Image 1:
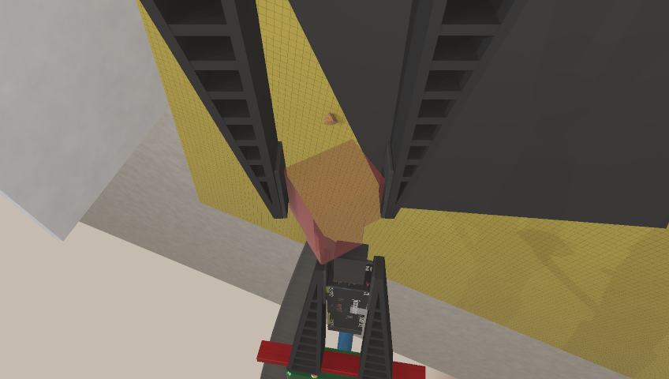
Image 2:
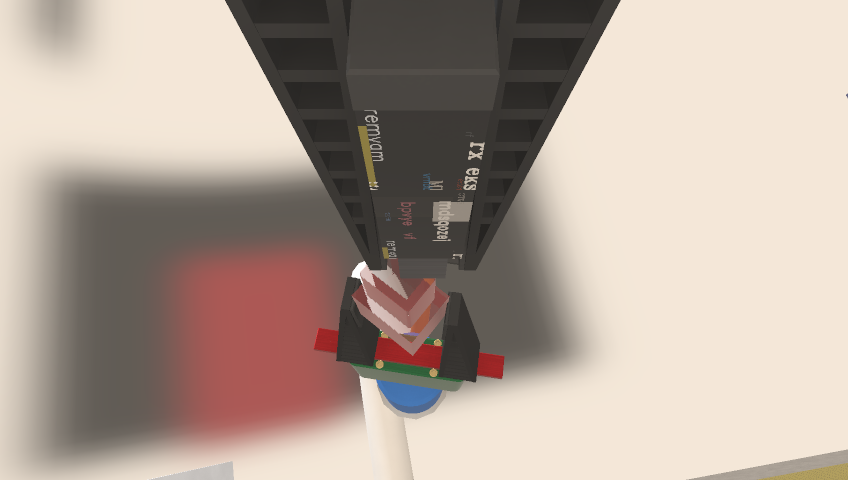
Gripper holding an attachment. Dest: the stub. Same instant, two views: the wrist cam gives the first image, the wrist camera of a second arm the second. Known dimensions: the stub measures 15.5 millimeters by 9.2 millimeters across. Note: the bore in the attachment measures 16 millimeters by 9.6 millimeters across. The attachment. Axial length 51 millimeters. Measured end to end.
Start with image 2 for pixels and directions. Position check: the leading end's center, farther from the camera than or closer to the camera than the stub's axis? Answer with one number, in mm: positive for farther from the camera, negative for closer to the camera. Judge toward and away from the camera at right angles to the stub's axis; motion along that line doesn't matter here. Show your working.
Leading end at [397, 275], stub at [422, 265]
Gap along the axis ≈ 1.5 mm
Pushed straight on, it lands at [397, 274]
Its miss has a component of 6.5 px closer to the camera
Scale that way ≈ 2.71 px/mm
Offset = 6.5 / 2.71 = 2.4 mm
=> -2.4
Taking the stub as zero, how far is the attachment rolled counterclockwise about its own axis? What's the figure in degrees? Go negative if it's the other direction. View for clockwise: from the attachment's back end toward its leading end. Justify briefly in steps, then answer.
Across its leading end, its midline runs from [382, 292] to [412, 258]
Matched to the stub, that would run from [397, 297] to [398, 254]
So it's rolled about 38° counterclockwise
=> 38
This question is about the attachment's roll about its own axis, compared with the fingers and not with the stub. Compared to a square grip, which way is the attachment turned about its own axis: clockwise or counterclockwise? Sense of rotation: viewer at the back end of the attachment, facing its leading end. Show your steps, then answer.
Across its leading end, its midline runs from [382, 292] to [412, 258]
Square in the fingers, that would run from [393, 297] to [401, 254]
So it's rolled about 30° counterclockwise
=> counterclockwise
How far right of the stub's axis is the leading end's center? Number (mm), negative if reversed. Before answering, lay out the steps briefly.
Leading end at [397, 275], stub at [422, 265]
Gap along the axis ≈ 1.5 mm
Pushed straight on, it lands at [397, 274]
Its miss has a component of 25.8 px left
Scale that way ≈ 2.87 px/mm
Offset = 25.8 / 2.87 = 9.0 mm
=> -9.0
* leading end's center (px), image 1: [334, 241]
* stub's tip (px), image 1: [351, 250]
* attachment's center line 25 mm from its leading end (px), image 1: [334, 213]
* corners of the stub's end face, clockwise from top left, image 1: [336, 240], [368, 244], [366, 262], [333, 257]
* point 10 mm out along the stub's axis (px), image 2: [422, 275]
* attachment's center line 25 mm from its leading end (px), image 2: [400, 296]
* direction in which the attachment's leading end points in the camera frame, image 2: [0.00, -0.38, -0.92]
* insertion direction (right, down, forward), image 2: [0.00, -0.38, -0.92]
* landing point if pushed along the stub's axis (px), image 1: [334, 242]
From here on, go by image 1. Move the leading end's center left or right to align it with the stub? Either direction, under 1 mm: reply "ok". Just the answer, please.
right
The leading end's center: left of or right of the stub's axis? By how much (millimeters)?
8.4 mm left
